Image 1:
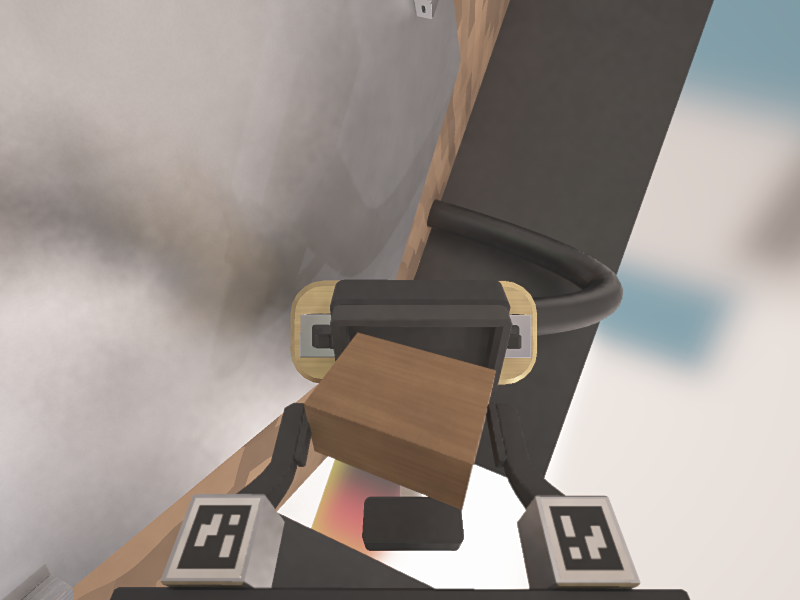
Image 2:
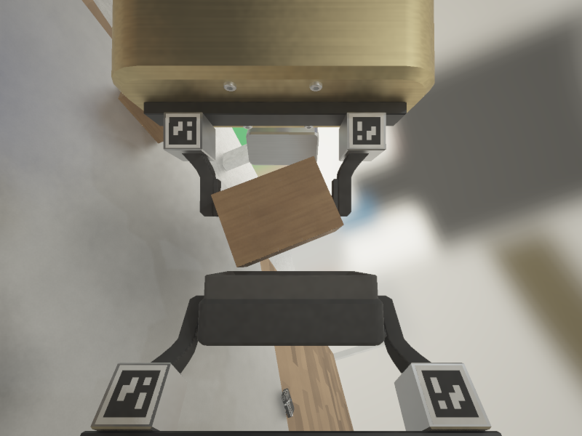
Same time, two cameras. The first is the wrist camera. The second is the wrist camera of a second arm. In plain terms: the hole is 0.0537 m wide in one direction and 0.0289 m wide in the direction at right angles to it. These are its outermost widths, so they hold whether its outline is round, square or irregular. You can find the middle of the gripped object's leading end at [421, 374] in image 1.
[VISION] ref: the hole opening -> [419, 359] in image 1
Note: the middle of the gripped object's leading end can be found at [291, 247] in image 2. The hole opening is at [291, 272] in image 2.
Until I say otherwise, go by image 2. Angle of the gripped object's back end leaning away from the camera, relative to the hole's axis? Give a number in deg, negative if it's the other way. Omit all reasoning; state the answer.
1
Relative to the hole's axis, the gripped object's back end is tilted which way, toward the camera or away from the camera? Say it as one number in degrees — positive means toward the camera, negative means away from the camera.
-1
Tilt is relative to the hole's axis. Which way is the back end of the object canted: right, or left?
It's canted left.
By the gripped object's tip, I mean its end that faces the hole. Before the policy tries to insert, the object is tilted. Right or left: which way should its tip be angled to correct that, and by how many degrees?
Left, 22 degrees
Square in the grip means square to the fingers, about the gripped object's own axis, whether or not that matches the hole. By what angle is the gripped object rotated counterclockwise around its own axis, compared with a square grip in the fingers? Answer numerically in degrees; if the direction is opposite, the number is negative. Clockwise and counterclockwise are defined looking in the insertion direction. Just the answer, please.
0
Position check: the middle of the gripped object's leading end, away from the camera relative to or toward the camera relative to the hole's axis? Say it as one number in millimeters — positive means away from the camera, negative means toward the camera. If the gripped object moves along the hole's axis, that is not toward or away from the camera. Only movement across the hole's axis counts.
3.9
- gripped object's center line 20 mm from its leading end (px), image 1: [400, 420]
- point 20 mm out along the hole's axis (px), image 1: [421, 403]
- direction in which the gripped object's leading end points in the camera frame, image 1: [0.37, -0.54, 0.76]
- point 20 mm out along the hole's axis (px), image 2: [291, 227]
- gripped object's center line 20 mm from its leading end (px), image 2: [275, 207]
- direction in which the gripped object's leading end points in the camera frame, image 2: [0.37, 0.91, -0.16]
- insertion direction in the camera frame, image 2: [0.00, 0.99, -0.16]
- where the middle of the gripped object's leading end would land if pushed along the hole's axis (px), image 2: [291, 272]
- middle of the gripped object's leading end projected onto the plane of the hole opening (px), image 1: [420, 352]
